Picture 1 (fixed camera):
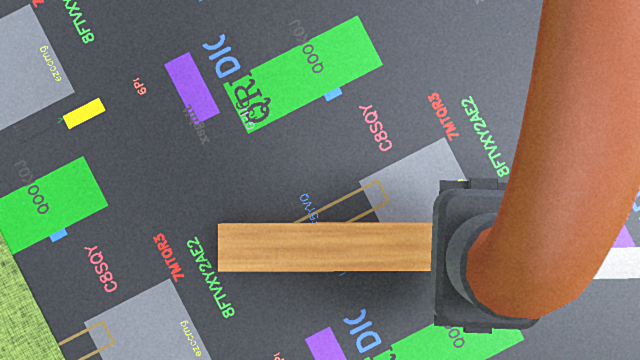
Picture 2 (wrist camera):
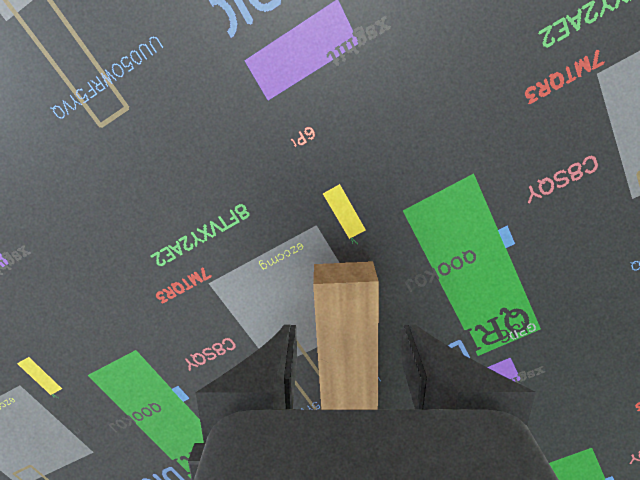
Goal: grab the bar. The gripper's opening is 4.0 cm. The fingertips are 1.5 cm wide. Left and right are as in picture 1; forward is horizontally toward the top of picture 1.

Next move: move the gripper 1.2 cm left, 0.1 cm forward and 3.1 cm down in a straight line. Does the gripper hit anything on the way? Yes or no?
No
